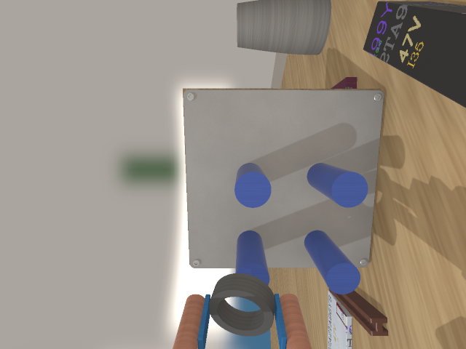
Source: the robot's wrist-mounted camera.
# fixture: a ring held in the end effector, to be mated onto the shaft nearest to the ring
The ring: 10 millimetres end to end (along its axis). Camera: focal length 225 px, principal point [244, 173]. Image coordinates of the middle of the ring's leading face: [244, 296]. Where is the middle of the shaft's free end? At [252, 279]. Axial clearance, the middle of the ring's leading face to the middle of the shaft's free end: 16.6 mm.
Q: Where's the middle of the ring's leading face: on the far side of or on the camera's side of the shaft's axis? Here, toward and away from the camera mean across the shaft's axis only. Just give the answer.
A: camera's side
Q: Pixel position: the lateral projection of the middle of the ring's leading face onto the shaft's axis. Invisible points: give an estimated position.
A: [253, 299]
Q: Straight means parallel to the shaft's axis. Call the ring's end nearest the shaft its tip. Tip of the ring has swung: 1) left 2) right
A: 2
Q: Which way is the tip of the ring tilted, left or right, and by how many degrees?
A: Right, 12 degrees
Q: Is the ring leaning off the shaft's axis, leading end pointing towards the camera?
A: yes
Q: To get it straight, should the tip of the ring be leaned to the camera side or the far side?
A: Lean it 14° to the far side.
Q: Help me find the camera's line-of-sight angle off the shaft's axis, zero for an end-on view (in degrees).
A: 34°
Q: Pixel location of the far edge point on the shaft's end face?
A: [252, 295]
